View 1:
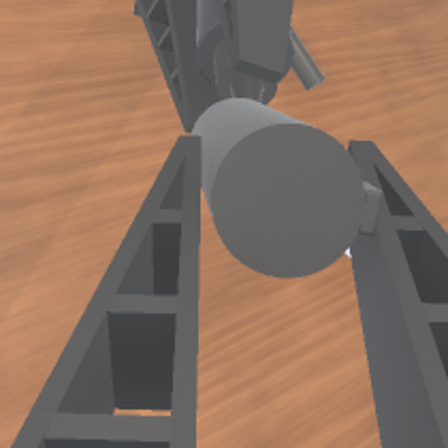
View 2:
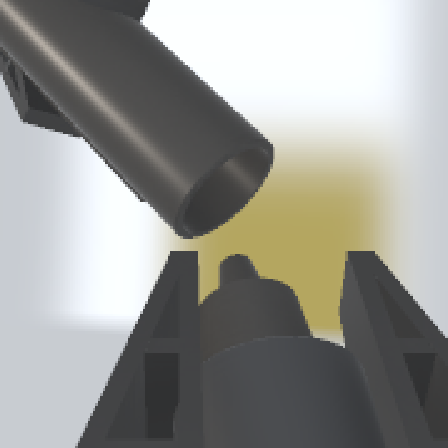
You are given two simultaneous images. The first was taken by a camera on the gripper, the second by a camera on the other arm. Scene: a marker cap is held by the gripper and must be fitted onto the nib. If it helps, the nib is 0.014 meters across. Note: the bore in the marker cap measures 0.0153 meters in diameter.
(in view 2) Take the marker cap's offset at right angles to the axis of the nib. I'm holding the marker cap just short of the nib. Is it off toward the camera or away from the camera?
It's off toward the camera.
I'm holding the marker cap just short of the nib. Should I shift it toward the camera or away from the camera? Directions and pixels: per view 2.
I should shift it away from the camera.
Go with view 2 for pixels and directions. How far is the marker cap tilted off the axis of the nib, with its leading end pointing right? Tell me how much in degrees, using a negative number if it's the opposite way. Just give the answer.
28
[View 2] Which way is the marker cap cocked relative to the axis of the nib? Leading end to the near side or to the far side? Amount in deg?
Far side, 20°
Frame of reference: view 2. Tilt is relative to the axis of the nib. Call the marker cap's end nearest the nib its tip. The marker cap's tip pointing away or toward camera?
away
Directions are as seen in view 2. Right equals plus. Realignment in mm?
-1 mm
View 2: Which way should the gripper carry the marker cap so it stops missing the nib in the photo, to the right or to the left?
It should carry it to the left.
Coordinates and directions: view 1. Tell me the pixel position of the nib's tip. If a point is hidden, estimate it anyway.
(248, 109)
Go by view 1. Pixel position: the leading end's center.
(237, 145)
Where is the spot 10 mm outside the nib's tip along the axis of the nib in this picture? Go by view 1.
(250, 142)
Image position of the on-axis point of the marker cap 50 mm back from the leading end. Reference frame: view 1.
(285, 197)
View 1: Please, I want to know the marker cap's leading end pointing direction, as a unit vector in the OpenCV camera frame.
[-0.05, -0.01, 1.00]
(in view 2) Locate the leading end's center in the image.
(226, 191)
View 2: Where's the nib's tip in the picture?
(235, 265)
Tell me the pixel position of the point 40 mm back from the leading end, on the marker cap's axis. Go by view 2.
(58, 24)
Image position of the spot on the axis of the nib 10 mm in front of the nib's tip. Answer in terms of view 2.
(221, 210)
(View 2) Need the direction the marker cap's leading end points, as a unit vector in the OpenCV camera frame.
[0.63, 0.63, -0.45]
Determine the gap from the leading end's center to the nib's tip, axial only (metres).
0.011 m
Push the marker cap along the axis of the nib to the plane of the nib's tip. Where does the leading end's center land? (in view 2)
(242, 252)
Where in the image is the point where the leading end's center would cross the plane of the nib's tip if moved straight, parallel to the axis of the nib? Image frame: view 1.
(236, 108)
